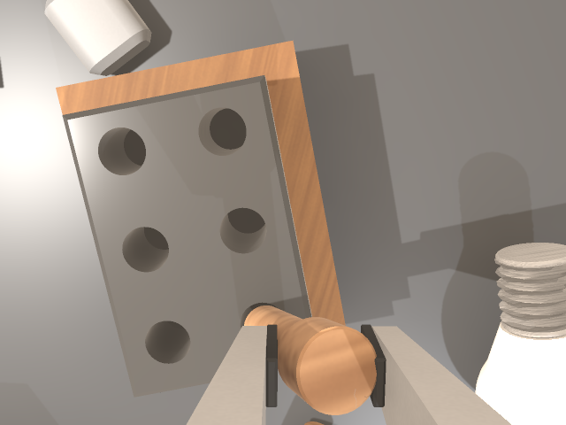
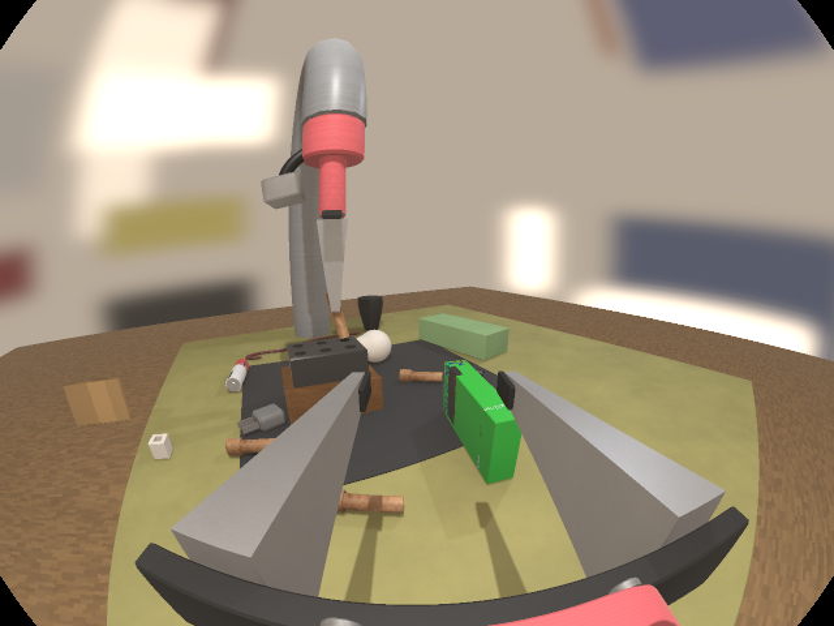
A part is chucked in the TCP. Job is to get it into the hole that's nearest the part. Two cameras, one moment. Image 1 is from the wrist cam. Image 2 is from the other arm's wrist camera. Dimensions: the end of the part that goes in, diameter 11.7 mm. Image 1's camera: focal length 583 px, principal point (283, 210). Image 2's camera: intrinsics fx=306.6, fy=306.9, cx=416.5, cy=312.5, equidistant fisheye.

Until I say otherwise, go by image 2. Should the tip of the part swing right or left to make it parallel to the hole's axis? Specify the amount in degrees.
12 degrees left

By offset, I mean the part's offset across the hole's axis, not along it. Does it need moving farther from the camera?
No.

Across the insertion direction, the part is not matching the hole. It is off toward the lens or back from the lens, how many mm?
Back from the lens, 0.8 mm.

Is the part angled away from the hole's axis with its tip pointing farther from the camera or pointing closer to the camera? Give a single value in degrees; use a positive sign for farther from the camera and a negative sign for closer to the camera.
-16
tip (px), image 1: (265, 327)
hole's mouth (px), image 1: (262, 324)
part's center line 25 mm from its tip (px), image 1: (293, 344)
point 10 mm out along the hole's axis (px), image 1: (261, 338)
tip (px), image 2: (344, 337)
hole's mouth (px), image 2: (344, 340)
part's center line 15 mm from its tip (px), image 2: (340, 324)
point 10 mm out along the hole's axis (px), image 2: (344, 331)
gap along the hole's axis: 2.1 mm
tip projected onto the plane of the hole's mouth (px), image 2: (344, 339)
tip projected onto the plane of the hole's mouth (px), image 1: (265, 324)

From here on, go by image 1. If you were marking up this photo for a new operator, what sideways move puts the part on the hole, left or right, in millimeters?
Left, 0.8 mm

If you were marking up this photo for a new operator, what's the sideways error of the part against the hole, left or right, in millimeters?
Right, 0.8 mm
